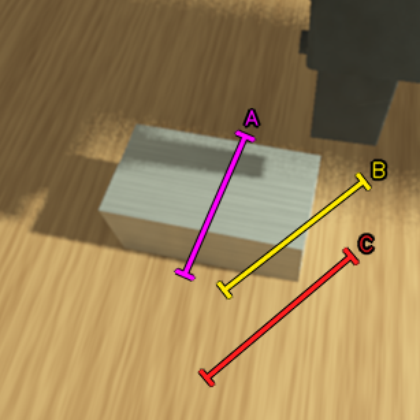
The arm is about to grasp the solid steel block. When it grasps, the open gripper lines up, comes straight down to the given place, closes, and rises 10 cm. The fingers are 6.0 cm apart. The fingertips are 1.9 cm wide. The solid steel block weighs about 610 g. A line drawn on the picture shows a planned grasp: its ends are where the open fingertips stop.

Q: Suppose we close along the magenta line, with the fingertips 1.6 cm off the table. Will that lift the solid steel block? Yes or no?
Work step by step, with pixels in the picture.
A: Open fingertips: [184, 274] and [245, 136]
Way in: clear.
The fingers overlap it by 1.6 cm from their tips.
Width at the pads: 3.6 cm
Once gripped, the pads press on it about 5° from head-on.
Weight: about 610 g
Center of mass: [218, 203], 0.1 cm horizontally from the middle of where it's gripped
The pads can hold that.
Answer: Yes
